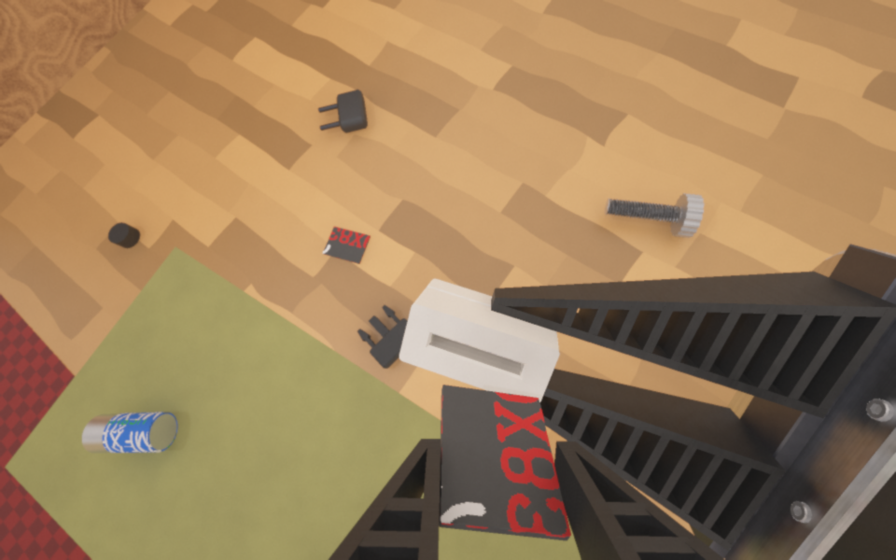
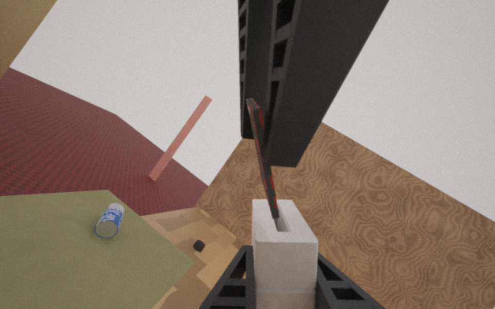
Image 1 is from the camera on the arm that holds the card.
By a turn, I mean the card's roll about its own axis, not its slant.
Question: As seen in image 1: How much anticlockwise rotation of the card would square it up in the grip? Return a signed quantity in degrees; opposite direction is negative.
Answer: 10
